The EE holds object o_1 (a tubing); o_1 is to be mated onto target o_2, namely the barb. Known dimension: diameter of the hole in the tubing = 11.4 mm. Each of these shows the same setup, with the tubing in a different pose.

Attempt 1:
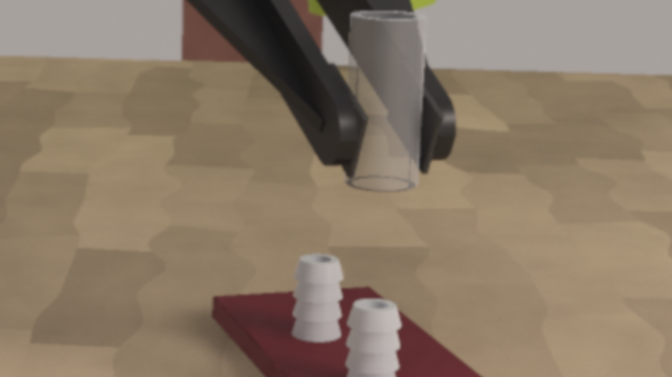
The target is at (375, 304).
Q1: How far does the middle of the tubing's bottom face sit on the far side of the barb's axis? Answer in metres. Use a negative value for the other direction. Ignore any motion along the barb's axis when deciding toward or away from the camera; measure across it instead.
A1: 0.0000

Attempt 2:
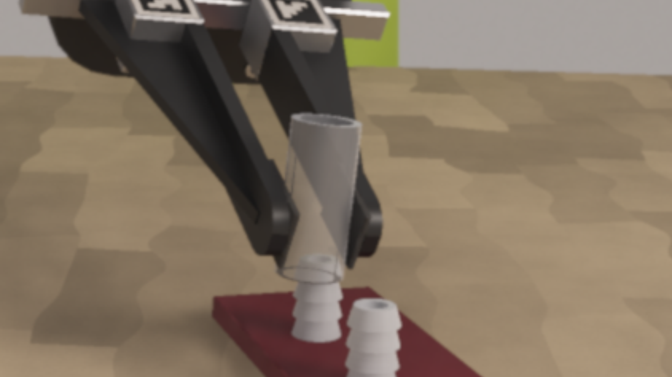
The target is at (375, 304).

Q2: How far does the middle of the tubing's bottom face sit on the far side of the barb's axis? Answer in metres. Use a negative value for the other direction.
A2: +0.0159

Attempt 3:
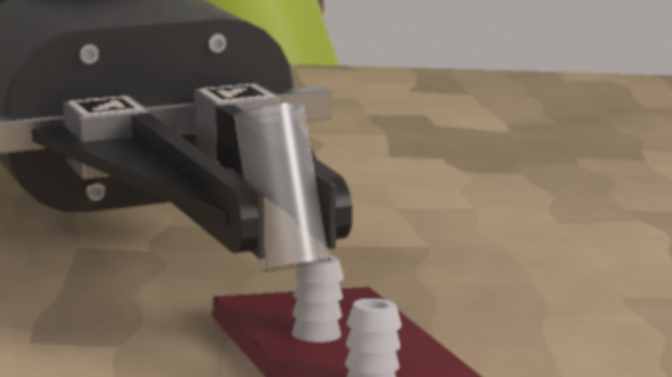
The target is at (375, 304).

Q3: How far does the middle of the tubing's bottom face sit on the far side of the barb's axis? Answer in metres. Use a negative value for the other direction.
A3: +0.0130

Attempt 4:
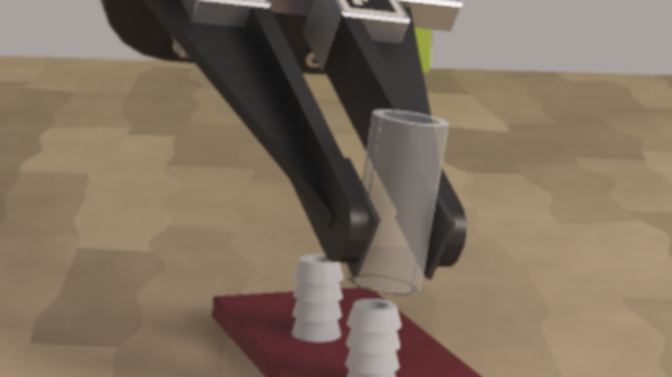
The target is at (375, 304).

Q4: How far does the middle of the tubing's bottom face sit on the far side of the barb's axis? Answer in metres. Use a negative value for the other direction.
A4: -0.0095
